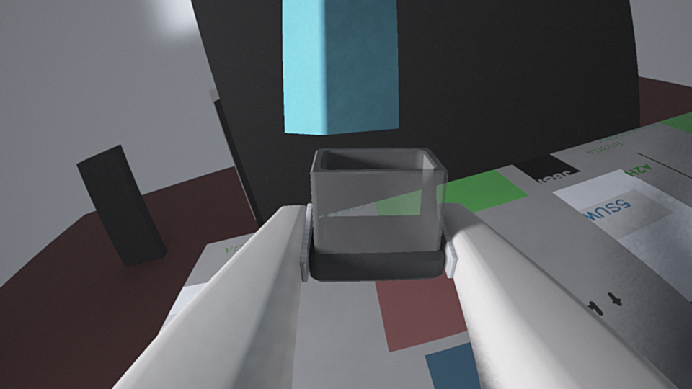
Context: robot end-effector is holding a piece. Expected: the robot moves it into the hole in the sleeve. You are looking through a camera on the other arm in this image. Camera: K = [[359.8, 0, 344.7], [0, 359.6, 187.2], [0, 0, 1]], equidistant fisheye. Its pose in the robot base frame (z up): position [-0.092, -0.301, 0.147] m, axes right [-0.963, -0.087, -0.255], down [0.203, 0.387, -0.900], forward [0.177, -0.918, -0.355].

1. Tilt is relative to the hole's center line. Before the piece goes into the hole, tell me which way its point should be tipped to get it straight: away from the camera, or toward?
Away
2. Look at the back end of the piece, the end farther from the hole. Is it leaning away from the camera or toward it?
Away
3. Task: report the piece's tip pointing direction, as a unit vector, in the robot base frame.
[0.22, 0.16, -0.96]
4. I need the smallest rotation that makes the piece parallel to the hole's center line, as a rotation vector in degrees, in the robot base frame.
[-8, -1, -2]
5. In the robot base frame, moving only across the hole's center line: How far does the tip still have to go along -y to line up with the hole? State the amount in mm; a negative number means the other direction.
0
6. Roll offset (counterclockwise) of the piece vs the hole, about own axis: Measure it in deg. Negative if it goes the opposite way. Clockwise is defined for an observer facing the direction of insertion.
44
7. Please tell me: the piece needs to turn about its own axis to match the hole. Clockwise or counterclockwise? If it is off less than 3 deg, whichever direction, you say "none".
Clockwise
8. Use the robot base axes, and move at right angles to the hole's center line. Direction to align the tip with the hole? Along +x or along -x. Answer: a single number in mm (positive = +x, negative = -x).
-7
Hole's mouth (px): x=376, y=158
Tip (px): x=344, y=129
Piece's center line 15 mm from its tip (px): x=342, y=57
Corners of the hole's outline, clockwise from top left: x=325, y=150, x=422, y=149, x=436, y=167, x=322, y=169
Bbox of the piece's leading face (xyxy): [282, 125, 401, 135]
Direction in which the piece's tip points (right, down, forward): [0.02, 0.97, 0.23]
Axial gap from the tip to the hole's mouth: 6 mm
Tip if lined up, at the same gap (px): x=377, y=129
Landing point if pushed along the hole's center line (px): x=344, y=158
